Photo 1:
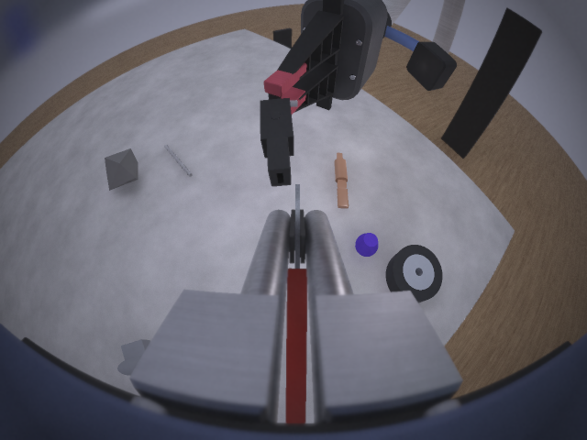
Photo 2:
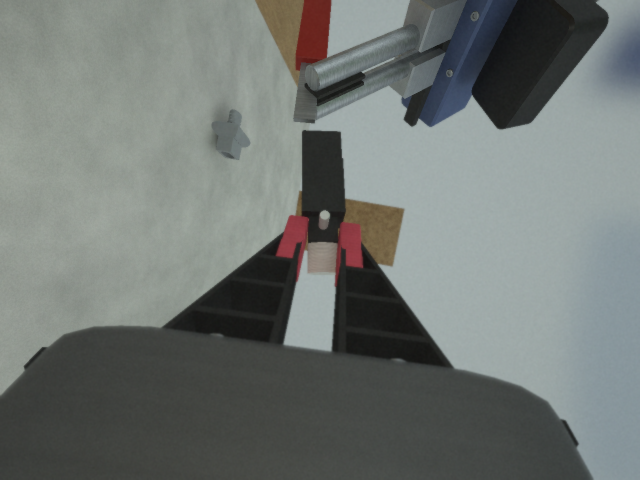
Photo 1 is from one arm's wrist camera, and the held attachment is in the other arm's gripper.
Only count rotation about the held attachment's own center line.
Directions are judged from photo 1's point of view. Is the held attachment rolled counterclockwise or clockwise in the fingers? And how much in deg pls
1 degree counterclockwise

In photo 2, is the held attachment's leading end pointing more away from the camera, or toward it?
away

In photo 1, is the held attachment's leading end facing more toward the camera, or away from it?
toward
